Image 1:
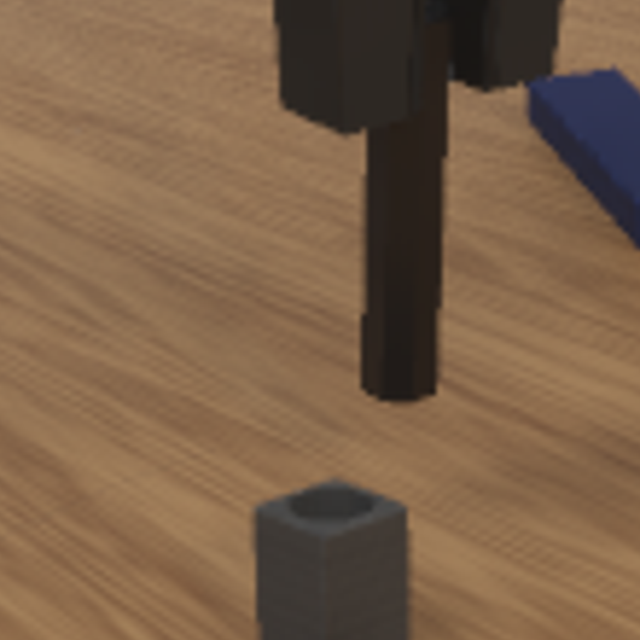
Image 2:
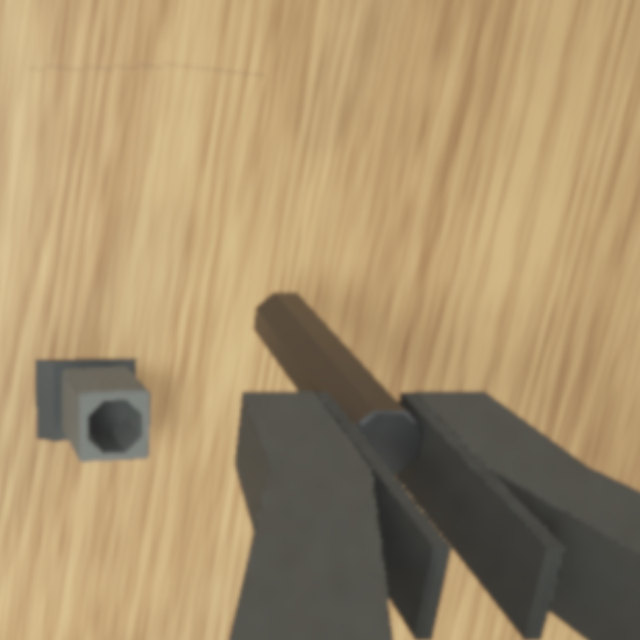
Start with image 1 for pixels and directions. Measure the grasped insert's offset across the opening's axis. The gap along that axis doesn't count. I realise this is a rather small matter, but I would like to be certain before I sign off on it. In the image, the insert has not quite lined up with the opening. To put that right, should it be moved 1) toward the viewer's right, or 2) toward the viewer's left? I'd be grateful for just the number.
2
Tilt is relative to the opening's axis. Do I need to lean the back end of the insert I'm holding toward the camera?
No.
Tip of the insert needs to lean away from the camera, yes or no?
No
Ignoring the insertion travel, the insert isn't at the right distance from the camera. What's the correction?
Bring it closer to the camera.
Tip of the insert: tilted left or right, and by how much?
Left by 2°
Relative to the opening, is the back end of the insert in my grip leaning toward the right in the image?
Yes
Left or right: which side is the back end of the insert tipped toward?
Right
